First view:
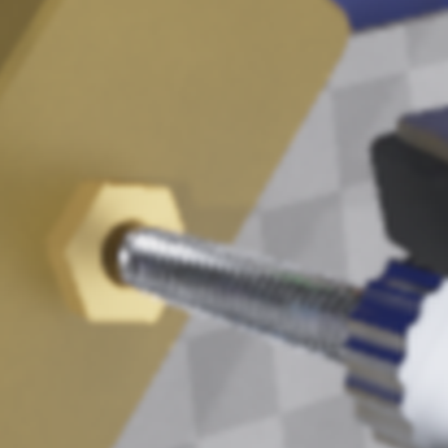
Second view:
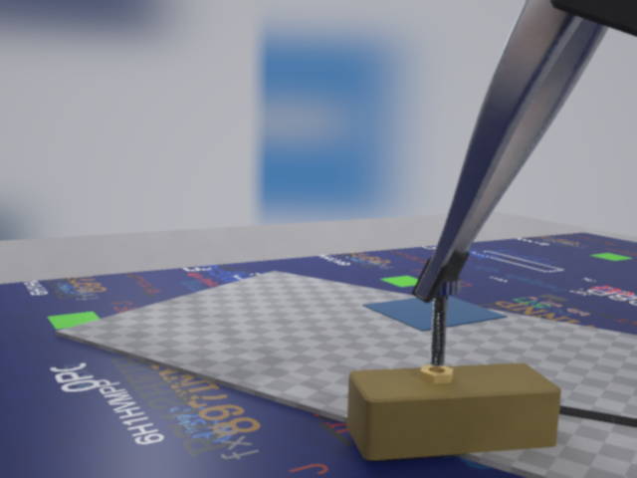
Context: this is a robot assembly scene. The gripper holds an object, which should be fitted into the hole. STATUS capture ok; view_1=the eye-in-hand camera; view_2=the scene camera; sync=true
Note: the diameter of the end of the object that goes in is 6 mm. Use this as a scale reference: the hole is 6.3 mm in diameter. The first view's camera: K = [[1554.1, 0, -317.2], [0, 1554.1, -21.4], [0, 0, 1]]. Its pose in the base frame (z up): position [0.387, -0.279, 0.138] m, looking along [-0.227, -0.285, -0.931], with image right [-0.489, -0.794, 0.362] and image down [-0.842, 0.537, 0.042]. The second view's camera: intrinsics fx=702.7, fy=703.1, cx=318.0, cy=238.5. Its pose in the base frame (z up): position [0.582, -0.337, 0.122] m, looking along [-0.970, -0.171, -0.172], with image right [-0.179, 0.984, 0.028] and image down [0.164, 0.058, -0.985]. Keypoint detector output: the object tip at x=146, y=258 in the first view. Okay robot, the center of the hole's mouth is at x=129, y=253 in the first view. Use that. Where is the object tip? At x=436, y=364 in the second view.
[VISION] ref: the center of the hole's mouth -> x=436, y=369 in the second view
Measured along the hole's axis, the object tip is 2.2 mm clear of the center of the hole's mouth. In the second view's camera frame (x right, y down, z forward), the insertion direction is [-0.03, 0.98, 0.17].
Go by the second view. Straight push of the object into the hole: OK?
Yes. It's lined up and straight, so slide it straight in.
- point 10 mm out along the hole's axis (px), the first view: x=206, y=279
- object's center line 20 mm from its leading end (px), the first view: x=319, y=314
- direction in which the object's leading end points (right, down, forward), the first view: [-0.36, -0.04, 0.93]
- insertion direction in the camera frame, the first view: [-0.36, -0.04, 0.93]
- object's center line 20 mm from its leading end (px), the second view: x=439, y=314
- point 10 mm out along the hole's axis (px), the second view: x=438, y=345
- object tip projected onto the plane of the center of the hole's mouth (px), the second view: x=436, y=369
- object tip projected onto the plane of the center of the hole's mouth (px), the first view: x=130, y=253
